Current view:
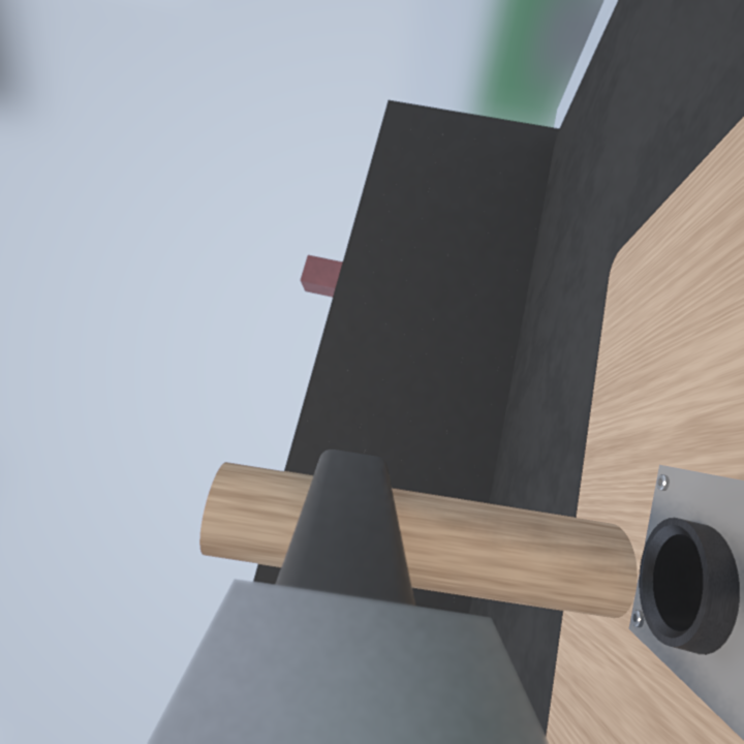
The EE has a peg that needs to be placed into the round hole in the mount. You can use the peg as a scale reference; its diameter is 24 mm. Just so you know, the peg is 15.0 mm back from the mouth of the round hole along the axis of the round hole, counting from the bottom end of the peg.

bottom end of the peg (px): (610, 569)
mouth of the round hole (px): (669, 578)
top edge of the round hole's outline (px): (673, 532)
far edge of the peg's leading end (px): (587, 563)
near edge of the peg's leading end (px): (637, 575)
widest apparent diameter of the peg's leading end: 95 px
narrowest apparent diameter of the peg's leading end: 49 px
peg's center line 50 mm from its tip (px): (429, 540)
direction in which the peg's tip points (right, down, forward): [0.99, 0.17, 0.03]
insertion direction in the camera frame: [0.97, 0.22, -0.10]
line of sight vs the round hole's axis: 61°
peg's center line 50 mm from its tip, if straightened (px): (429, 522)
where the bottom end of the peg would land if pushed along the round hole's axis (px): (667, 583)

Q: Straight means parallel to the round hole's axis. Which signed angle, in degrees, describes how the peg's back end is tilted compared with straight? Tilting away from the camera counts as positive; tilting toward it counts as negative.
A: -6°

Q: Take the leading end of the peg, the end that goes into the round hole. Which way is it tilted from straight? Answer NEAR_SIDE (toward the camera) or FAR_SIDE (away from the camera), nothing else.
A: FAR_SIDE

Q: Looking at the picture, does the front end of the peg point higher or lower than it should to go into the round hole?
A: higher

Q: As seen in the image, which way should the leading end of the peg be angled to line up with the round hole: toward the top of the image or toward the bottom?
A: bottom
